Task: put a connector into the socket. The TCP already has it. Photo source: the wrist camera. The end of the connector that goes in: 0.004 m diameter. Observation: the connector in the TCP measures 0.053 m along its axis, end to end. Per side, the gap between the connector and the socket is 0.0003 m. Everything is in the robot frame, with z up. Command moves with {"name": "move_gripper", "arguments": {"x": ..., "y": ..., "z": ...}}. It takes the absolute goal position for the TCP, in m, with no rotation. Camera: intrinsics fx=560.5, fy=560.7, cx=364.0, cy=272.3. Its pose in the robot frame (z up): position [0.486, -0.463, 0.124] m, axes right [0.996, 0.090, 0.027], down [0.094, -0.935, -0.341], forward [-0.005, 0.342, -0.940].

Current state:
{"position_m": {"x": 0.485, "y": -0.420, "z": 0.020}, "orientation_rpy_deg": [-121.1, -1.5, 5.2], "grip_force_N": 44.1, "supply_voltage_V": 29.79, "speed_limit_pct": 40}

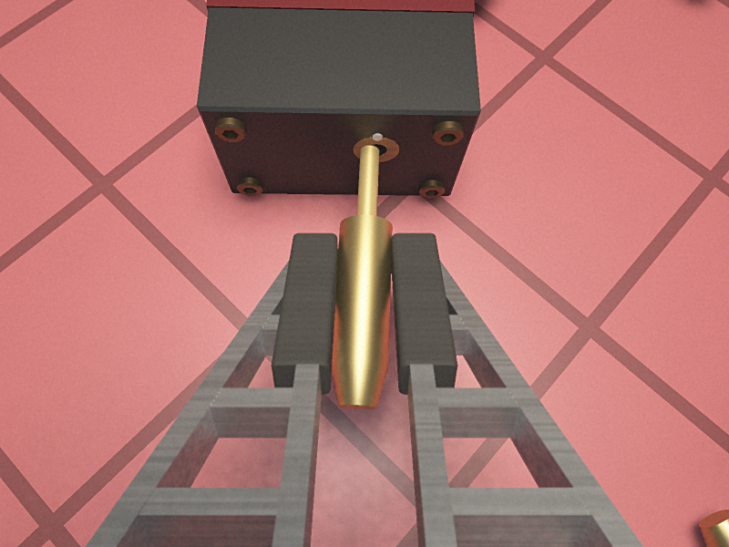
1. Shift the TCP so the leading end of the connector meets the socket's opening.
{"name": "move_gripper", "arguments": {"x": 0.486, "y": -0.420, "z": 0.019}}

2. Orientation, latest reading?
[-121.1, -1.5, 5.2]
